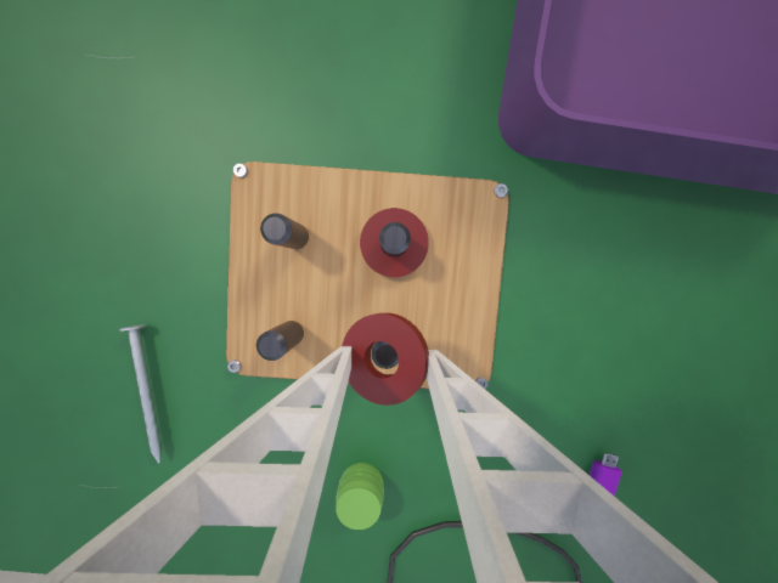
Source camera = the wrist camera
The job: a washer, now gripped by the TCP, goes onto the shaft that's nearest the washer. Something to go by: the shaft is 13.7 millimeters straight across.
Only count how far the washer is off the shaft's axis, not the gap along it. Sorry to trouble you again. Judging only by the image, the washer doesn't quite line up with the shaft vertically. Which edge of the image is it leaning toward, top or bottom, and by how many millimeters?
Top, 3.2 mm

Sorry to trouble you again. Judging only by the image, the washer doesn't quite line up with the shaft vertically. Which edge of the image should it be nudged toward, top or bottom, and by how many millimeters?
Bottom, 3.2 mm

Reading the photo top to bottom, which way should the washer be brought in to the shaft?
Toward the bottom

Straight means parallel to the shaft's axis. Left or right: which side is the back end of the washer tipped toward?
Left

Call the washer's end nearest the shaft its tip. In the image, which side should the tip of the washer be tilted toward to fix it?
Left
